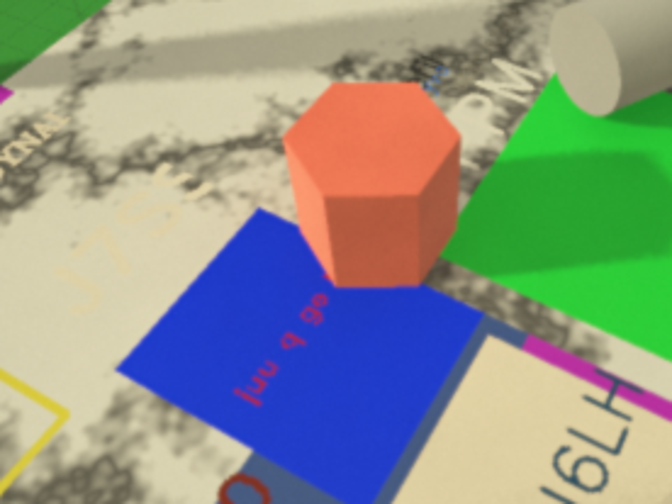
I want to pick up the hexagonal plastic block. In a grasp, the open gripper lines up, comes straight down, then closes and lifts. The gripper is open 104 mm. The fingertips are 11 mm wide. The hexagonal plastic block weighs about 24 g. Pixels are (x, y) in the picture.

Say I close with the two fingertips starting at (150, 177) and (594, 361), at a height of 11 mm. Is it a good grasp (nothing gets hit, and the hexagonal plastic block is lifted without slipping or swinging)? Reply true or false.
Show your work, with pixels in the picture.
Way in: clear.
The fingers overlap it by 20 mm from their tips.
They only catch its edge, so the first finger pushes it aside.
Answer: false
